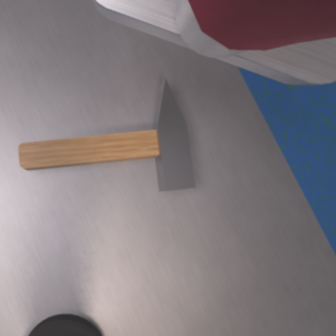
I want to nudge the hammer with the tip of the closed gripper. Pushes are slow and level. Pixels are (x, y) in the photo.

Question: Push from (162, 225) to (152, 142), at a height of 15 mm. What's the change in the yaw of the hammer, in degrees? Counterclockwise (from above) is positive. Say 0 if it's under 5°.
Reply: -15
